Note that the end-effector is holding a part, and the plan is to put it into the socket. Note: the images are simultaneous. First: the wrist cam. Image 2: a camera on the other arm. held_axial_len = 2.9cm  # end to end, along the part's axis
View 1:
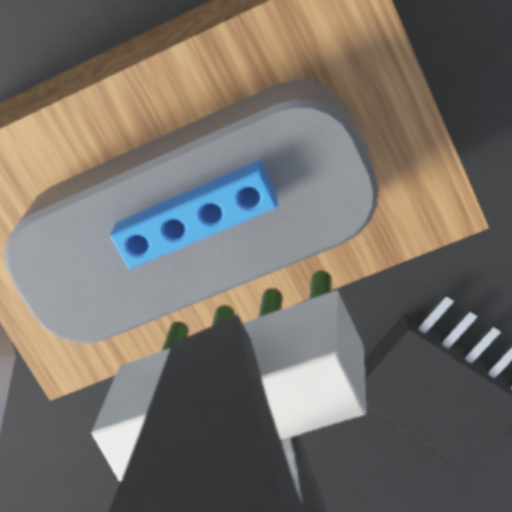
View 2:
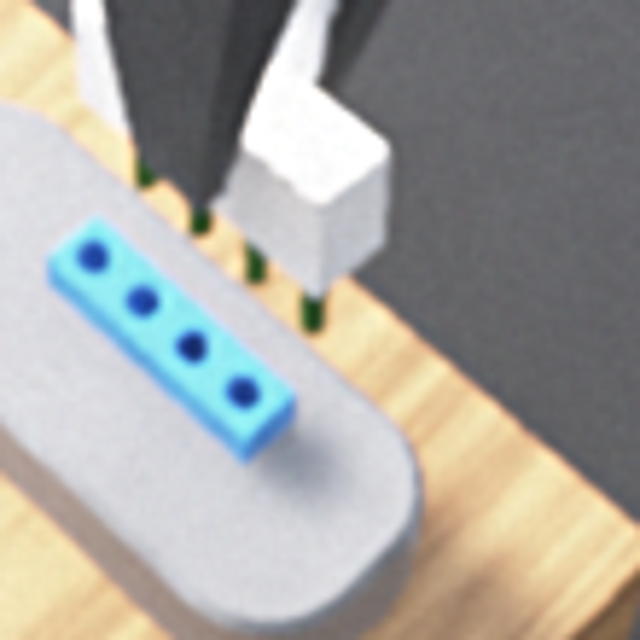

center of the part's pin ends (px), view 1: (248, 305)
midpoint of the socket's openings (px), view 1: (192, 222)
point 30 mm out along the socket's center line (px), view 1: (174, 299)
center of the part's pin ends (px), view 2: (228, 249)
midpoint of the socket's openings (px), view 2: (169, 323)
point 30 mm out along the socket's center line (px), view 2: (171, 182)
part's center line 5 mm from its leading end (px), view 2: (228, 221)
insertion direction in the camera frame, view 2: [0.01, 0.64, 0.77]
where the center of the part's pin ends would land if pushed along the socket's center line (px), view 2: (221, 410)
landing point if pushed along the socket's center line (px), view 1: (255, 214)
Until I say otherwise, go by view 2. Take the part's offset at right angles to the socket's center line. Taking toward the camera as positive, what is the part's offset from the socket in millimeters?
10.6 mm
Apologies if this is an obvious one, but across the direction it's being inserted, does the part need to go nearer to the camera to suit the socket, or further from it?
further
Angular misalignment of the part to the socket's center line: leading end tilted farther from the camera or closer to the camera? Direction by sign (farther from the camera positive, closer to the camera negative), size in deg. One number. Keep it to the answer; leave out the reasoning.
-3
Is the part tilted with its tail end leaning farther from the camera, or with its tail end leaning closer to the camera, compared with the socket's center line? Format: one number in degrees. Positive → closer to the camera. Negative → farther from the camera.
-3
